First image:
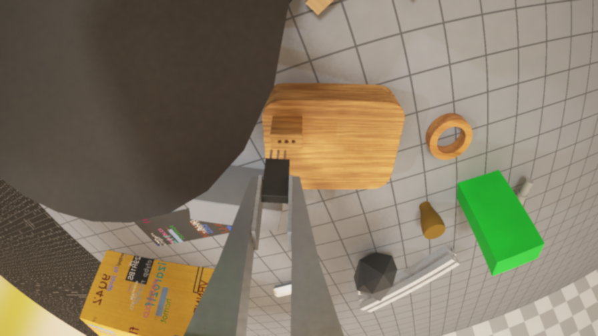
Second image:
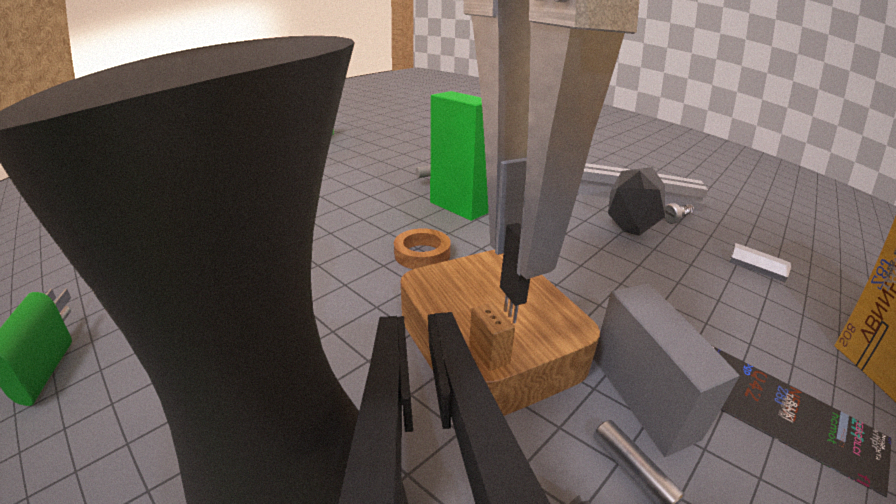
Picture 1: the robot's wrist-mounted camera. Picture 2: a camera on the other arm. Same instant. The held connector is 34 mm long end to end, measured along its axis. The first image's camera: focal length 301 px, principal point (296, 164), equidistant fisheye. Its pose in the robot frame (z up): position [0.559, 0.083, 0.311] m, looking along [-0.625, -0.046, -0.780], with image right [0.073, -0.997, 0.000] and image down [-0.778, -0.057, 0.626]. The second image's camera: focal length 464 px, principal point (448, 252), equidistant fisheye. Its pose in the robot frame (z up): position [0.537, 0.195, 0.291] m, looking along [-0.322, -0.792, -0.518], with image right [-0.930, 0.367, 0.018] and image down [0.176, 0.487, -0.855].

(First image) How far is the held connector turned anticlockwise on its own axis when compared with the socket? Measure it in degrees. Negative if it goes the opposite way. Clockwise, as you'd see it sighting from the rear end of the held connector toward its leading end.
-4
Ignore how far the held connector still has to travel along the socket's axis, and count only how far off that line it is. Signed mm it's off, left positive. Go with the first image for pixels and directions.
4 mm
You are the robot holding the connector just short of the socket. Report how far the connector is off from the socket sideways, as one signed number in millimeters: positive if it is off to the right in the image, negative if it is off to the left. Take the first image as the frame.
-4 mm
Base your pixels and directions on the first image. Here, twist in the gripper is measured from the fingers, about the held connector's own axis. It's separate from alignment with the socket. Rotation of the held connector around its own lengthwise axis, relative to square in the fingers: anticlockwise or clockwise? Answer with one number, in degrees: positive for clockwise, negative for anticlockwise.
4
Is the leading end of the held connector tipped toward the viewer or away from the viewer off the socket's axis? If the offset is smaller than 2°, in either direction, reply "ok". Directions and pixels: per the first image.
ok
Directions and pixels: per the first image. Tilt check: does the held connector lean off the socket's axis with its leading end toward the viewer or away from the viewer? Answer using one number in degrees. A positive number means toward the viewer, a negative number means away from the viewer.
1
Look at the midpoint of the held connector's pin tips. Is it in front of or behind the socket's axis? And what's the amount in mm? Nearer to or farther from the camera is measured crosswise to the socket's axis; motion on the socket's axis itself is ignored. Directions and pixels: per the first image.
5 mm behind
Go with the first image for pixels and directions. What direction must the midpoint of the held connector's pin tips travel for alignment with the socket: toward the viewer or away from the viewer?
Toward
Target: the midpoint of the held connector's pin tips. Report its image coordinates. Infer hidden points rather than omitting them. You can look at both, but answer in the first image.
(278, 150)
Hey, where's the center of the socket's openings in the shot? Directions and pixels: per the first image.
(286, 141)
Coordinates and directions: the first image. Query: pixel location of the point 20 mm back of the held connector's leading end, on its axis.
(276, 177)
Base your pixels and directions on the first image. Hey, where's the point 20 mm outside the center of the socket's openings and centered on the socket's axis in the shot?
(285, 166)
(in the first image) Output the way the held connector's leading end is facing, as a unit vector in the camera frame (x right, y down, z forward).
[0.00, -0.64, 0.77]
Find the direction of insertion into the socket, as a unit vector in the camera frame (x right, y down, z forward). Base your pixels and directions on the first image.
[0.00, -0.63, 0.78]
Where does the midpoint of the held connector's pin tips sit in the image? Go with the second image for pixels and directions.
(509, 316)
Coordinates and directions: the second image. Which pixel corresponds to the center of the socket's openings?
(493, 316)
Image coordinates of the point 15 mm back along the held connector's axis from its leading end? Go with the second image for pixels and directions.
(514, 281)
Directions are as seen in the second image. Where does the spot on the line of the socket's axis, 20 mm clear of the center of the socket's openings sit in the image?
(497, 270)
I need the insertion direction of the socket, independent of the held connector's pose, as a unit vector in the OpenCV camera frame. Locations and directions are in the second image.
[-0.02, 0.86, 0.52]
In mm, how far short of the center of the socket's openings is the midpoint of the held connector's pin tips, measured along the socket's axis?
2 mm
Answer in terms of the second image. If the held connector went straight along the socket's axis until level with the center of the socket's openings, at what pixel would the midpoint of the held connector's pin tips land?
(509, 320)
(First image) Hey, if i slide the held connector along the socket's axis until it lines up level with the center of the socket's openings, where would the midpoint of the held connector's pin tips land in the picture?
(278, 148)
